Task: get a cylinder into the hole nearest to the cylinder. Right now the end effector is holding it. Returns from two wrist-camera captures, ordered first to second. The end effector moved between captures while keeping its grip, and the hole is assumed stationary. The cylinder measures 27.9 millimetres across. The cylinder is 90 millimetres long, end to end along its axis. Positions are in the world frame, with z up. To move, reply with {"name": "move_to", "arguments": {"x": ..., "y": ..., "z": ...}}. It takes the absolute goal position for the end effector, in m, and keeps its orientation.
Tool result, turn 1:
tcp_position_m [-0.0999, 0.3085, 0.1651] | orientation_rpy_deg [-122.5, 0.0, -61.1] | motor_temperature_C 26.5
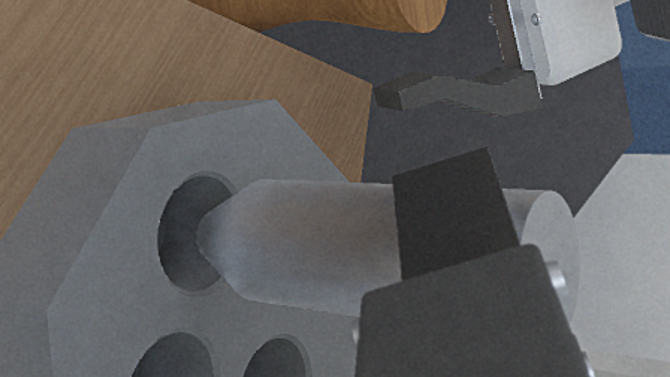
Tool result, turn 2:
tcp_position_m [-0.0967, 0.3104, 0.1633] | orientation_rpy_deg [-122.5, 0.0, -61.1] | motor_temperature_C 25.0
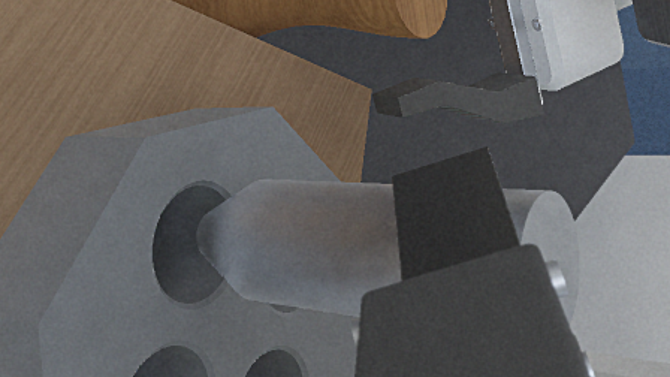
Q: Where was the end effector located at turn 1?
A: [-0.0999, 0.3085, 0.1651]
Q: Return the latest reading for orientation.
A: [-122.5, 0.0, -61.1]
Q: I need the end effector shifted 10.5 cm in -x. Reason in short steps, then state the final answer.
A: Now at [-0.0967, 0.3104, 0.1633]
Move by [-0.1050, 0.0000, 0.0000]
x: -0.0967 - 0.1050 = -0.2017
y: 0.3104 + 0.0000 = 0.3104
z: 0.1633 + 0.0000 = 0.1633
So: {"name": "move_to", "arguments": {"x": -0.2017, "y": 0.3104, "z": 0.1633}}
